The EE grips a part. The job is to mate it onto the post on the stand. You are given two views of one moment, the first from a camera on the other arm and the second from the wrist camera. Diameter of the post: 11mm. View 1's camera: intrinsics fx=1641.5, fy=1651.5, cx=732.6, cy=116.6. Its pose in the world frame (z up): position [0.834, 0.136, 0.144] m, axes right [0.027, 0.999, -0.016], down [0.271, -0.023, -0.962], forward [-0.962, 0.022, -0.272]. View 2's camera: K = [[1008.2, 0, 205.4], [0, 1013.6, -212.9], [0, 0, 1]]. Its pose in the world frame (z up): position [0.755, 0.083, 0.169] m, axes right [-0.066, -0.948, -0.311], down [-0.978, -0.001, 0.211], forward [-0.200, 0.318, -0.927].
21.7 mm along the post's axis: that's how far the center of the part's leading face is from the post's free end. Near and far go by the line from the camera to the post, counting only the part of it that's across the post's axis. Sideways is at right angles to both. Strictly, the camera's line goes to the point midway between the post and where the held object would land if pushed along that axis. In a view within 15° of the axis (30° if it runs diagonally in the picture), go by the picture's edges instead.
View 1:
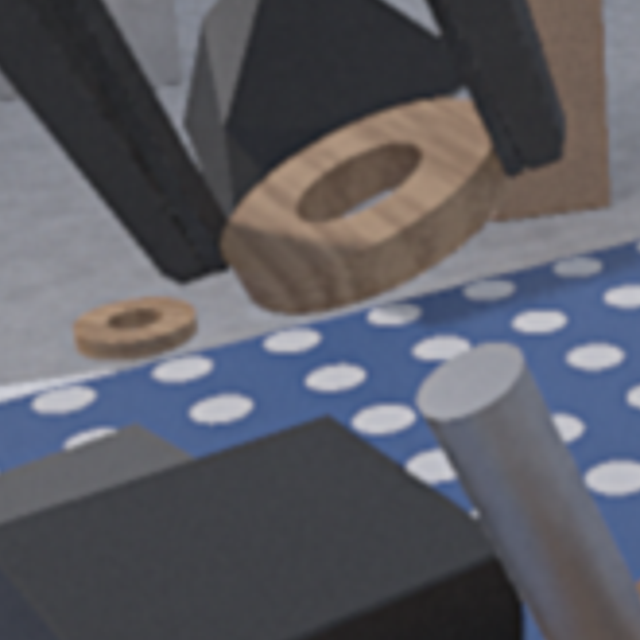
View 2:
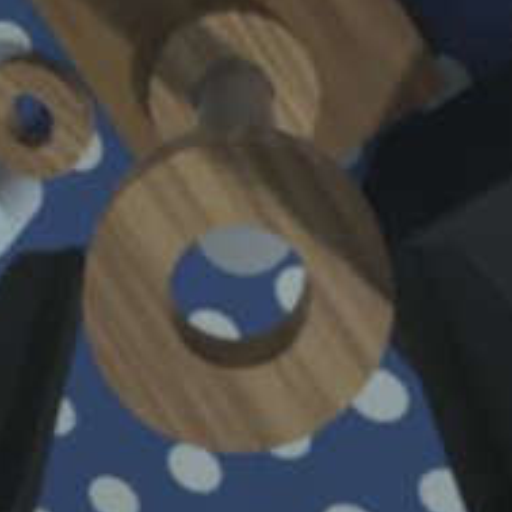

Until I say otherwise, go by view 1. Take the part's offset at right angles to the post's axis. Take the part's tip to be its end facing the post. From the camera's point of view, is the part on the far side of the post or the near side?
The near side
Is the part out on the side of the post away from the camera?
No
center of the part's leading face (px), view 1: (382, 223)
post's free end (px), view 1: (470, 379)
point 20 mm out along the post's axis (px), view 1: (383, 212)
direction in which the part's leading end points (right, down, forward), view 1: [0.34, 0.83, 0.44]
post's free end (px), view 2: (245, 224)
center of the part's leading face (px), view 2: (236, 270)
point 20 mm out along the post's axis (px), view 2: (254, 323)
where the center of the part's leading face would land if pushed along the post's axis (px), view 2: (230, 172)
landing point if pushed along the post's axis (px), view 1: (479, 410)
